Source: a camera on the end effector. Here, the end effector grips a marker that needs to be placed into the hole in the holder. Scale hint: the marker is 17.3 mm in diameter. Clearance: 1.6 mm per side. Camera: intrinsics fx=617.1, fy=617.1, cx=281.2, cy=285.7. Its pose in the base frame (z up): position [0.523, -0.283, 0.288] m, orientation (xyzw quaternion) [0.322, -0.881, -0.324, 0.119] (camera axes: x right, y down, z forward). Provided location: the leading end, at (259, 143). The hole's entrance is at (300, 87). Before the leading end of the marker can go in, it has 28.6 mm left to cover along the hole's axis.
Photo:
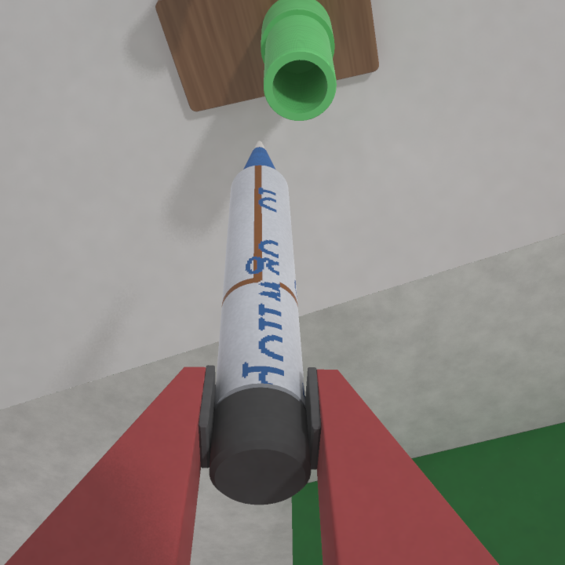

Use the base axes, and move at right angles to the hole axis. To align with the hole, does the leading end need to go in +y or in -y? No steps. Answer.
-y
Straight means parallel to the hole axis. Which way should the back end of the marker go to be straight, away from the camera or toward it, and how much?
Away from the camera, 4 degrees.
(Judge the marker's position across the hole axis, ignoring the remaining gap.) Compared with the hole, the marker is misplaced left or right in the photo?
Left
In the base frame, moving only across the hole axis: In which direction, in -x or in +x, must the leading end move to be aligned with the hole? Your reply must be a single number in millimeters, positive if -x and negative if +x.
5.9
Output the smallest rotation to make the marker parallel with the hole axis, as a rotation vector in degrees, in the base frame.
[-4, -1, 0]
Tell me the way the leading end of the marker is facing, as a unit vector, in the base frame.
[-0.02, 0.07, -1.00]
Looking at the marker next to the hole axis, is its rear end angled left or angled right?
right
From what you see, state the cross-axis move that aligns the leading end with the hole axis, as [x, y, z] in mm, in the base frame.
[-5.9, -15.4, 0.0]
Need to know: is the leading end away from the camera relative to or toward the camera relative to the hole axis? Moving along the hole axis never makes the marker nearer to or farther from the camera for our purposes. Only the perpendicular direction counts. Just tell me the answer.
away
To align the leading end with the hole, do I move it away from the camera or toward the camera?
toward
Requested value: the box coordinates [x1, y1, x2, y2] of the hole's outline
[272, 59, 327, 113]
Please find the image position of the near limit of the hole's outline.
(300, 59)
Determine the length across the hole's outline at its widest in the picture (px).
55 px
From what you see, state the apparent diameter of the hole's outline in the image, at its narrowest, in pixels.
53 px
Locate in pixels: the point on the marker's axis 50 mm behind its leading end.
(259, 217)
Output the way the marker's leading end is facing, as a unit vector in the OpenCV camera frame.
[-0.03, -0.60, 0.80]
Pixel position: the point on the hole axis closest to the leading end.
(302, 121)
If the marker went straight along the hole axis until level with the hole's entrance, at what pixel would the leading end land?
(261, 107)
